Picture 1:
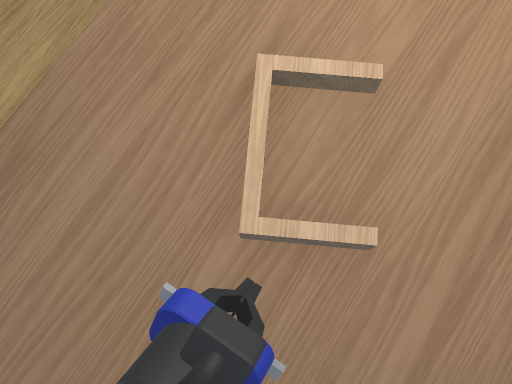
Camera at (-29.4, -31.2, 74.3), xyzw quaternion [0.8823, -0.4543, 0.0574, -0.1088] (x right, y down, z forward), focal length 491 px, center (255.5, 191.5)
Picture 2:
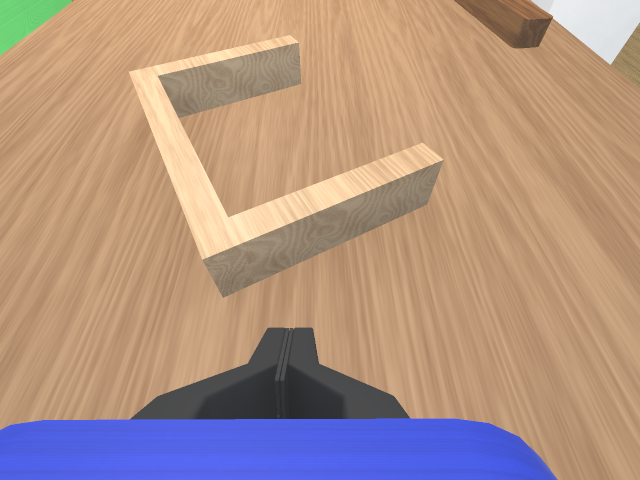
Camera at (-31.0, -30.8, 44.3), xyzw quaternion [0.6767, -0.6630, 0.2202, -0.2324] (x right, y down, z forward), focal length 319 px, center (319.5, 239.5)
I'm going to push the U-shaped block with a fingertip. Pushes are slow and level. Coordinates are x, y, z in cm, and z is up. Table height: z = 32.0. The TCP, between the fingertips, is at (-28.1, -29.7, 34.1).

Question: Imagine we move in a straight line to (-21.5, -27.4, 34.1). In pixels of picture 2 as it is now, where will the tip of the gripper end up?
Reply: (250, 206)

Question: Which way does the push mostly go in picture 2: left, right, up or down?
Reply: up

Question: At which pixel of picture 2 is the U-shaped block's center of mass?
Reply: (235, 141)

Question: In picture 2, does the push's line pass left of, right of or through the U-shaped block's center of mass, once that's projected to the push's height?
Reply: Through it

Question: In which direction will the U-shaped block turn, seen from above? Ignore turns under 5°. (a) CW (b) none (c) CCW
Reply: b

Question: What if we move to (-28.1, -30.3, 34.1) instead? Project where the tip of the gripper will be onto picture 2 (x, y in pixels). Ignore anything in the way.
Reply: (308, 361)

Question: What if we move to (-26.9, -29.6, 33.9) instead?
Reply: (290, 328)
